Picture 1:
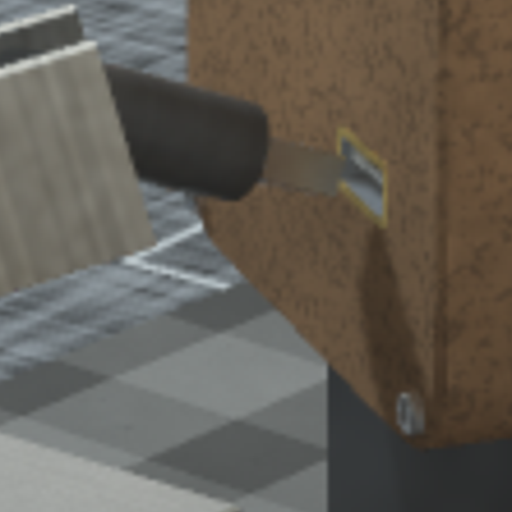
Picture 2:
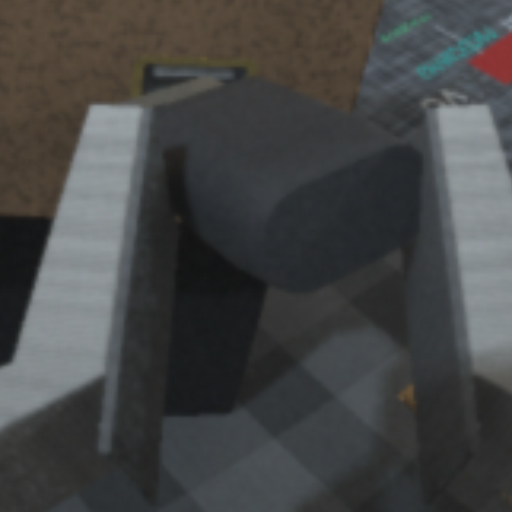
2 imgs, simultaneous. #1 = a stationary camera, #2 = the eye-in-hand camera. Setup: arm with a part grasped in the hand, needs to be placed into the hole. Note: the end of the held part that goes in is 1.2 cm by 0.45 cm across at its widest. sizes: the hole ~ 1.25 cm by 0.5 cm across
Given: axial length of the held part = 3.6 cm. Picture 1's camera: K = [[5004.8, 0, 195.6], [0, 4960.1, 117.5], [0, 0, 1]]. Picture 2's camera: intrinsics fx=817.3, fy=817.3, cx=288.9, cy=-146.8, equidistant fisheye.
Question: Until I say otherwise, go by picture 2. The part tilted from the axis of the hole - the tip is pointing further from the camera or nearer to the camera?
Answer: further

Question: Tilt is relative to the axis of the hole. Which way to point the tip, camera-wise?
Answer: Toward the camera.

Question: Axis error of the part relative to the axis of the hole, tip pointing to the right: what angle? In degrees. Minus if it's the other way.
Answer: -21

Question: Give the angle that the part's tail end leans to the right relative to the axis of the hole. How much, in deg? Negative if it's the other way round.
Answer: 21

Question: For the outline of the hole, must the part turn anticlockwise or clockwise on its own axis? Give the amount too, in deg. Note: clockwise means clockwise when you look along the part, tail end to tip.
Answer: 12° clockwise

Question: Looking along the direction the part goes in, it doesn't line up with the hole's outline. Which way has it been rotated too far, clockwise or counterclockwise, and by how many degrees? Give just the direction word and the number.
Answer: counterclockwise 12
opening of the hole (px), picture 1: [362, 176]
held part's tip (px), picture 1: [304, 170]
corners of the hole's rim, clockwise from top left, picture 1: [340, 134], [383, 173], [383, 219], [340, 180]
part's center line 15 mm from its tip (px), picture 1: [194, 141]
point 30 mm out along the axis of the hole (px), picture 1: [79, 210]
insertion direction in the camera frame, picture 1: [0.95, -0.11, 0.30]
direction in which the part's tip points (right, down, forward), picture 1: [0.75, 0.20, 0.63]
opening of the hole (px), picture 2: [194, 82]
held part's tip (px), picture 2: [165, 107]
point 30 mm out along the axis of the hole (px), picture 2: [237, 277]
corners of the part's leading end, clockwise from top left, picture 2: [112, 104], [207, 74], [215, 109], [120, 140]
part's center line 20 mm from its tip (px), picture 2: [250, 160]
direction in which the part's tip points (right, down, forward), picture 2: [-0.52, 0.02, 0.85]
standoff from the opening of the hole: 4.8 mm
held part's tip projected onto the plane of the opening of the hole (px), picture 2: [161, 81]
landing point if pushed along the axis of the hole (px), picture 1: [348, 165]

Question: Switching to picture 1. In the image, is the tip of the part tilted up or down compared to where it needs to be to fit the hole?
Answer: down

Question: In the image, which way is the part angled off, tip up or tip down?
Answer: Tip down
